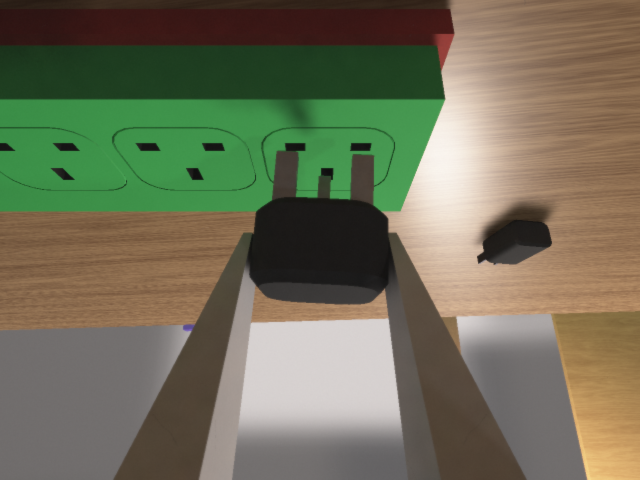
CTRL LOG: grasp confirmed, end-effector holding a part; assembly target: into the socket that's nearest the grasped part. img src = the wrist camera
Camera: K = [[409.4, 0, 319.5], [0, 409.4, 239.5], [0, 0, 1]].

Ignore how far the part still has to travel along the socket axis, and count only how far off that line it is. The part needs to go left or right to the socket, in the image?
Right

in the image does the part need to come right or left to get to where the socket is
right

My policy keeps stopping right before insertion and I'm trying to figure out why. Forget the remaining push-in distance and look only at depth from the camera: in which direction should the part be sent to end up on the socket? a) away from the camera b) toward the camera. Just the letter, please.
a

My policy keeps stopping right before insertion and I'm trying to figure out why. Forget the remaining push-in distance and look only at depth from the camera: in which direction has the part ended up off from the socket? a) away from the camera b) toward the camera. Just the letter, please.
b

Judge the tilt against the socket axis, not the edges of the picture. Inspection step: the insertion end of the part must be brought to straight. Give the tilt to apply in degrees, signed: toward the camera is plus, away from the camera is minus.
-5°

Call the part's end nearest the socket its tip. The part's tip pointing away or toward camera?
toward

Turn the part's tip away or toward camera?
away

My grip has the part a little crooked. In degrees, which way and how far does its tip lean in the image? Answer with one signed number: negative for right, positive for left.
-3°

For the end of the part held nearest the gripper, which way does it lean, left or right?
left

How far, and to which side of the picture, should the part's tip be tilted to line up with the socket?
3° to the left
